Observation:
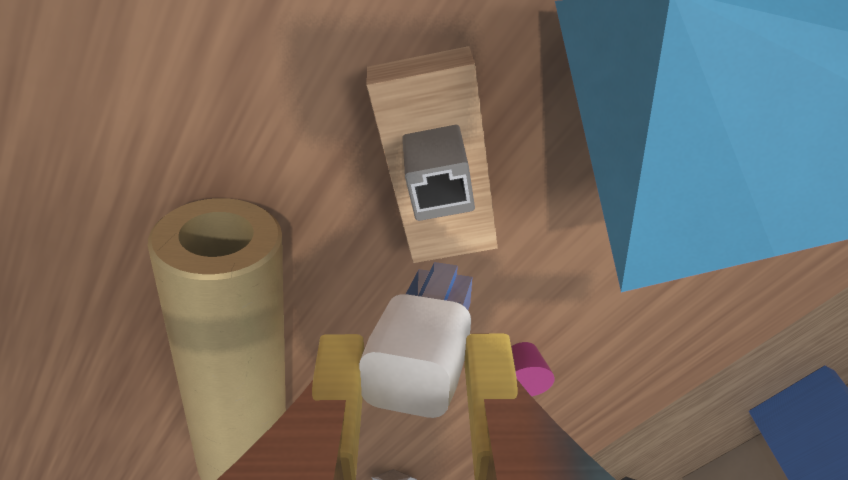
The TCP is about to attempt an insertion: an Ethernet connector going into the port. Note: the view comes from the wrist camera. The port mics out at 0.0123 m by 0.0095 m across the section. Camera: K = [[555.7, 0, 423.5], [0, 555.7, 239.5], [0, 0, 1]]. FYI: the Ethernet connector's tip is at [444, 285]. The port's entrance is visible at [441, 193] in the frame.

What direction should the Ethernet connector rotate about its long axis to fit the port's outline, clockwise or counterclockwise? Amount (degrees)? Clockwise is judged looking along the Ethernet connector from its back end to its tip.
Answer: counterclockwise, 11°
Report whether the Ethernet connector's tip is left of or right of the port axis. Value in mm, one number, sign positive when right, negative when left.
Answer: -2.1
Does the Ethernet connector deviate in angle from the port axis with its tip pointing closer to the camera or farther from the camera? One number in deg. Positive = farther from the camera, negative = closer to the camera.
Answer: 18
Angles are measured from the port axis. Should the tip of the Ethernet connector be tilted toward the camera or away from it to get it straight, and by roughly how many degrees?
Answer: Toward the camera, 18°
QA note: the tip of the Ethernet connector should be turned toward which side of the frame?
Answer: Left
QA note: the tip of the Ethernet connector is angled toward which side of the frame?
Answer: Right
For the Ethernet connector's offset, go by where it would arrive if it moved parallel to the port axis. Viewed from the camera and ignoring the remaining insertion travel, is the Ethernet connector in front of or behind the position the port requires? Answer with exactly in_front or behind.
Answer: behind
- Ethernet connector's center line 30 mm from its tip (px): [408, 372]
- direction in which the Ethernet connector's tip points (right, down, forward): [0.23, -0.41, 0.88]
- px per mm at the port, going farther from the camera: 3.2
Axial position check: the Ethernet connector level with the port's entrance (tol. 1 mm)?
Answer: no
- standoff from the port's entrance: 29.8 mm
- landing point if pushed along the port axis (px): [434, 203]
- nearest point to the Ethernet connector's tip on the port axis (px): [453, 275]
